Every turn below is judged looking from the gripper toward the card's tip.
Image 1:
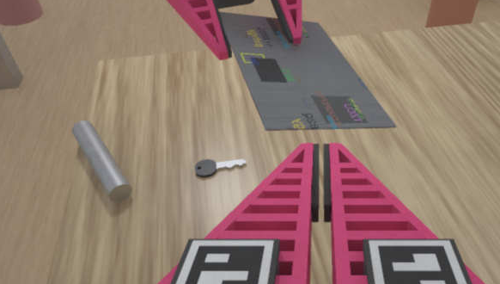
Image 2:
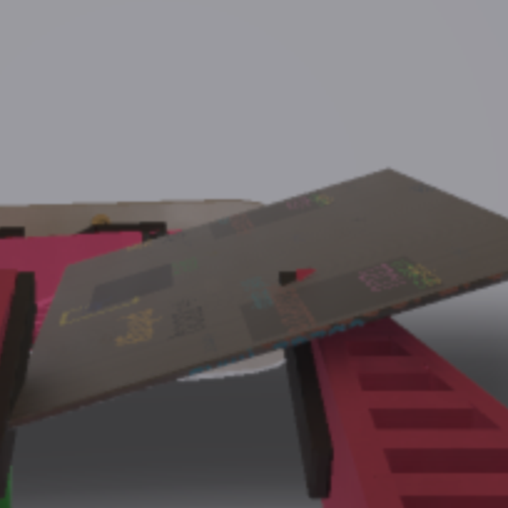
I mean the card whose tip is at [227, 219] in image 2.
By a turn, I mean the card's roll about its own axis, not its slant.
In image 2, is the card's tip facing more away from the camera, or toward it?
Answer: Away
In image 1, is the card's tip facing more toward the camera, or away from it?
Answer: Toward
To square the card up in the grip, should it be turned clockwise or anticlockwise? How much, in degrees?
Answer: 17° clockwise
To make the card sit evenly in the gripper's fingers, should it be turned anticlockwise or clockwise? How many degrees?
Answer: 17° clockwise
